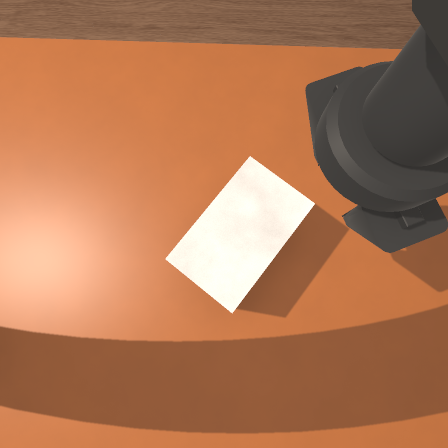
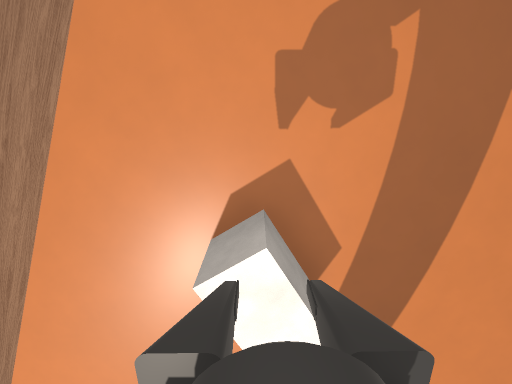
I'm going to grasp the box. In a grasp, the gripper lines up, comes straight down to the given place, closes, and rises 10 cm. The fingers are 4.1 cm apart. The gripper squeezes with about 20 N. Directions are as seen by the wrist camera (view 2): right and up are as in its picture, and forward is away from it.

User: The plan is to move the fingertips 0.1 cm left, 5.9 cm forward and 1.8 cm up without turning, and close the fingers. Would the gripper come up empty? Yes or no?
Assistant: Yes

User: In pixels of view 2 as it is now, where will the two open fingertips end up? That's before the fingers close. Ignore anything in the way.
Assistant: (242, 238) and (291, 237)
